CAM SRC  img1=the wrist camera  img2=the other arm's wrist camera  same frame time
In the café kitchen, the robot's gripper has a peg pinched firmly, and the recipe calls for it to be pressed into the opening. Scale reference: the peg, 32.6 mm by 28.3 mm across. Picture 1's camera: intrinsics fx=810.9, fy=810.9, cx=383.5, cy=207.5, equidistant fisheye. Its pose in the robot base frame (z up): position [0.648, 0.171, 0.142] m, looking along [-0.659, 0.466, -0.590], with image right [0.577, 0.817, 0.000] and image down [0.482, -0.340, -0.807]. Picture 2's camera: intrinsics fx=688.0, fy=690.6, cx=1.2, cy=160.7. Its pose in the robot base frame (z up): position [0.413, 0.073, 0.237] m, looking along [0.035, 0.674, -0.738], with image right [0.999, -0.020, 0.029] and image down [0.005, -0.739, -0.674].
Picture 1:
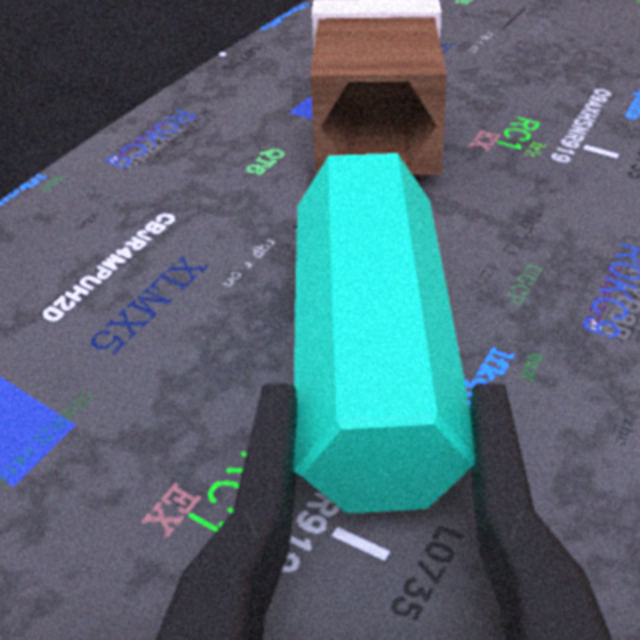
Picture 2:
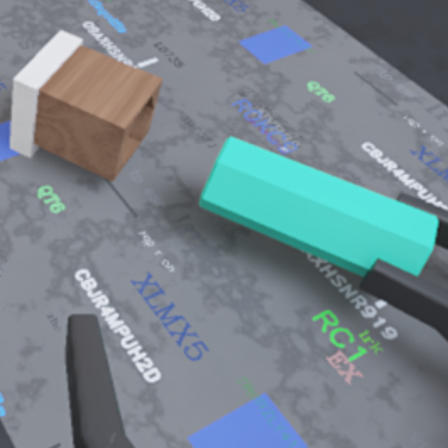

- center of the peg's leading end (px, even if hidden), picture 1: (363, 200)
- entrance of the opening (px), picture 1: (378, 126)
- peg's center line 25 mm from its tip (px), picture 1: (369, 265)
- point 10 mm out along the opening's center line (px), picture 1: (379, 144)
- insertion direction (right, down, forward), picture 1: [-0.02, -0.59, 0.81]
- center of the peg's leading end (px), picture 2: (212, 171)
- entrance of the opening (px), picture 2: (137, 130)
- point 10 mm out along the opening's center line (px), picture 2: (158, 139)
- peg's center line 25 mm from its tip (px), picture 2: (272, 195)
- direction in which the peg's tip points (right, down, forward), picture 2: [-0.87, -0.39, 0.32]
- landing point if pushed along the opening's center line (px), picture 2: (133, 136)
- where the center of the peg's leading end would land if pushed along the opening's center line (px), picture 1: (363, 126)

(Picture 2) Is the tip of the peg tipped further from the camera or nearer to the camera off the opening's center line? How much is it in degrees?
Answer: 2.1° nearer

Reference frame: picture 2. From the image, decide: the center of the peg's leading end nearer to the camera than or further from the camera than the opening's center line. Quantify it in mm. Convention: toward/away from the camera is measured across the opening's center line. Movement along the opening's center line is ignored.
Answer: 3.2 mm nearer

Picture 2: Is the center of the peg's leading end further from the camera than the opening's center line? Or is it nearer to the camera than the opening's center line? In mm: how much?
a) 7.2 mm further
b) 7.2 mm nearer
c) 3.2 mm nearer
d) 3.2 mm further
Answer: c

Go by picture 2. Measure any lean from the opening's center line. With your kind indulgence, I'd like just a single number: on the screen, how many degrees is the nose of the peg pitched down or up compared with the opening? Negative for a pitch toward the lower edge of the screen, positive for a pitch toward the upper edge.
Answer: -2.0°

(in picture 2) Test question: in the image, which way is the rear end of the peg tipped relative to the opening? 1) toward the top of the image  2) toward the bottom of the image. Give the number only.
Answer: 1

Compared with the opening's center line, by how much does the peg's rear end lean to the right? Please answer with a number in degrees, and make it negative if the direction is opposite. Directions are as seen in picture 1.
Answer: 2.9

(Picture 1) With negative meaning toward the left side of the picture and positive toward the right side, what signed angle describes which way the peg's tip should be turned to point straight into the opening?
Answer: +2.9°

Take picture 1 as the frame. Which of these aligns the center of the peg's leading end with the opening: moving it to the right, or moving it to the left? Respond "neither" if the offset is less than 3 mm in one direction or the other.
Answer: right
